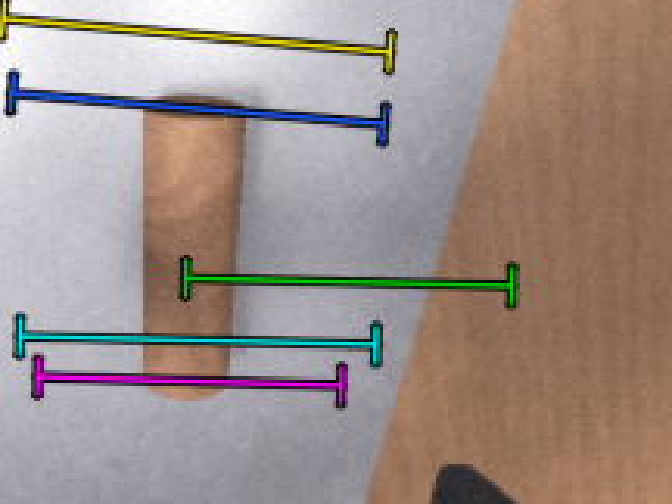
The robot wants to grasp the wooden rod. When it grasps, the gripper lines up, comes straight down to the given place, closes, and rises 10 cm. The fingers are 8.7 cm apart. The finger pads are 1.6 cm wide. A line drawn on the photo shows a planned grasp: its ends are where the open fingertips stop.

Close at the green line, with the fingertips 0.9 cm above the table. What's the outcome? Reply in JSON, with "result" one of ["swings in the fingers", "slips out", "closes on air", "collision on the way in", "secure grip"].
{"result": "collision on the way in"}
